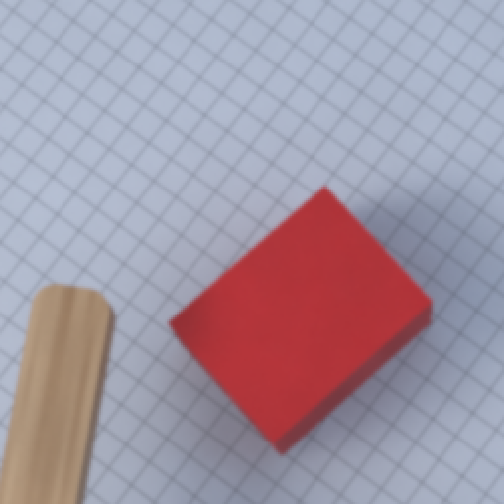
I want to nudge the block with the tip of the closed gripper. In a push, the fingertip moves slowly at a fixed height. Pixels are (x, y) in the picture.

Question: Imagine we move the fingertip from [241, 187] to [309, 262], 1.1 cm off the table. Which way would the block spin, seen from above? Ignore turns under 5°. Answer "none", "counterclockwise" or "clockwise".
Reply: clockwise
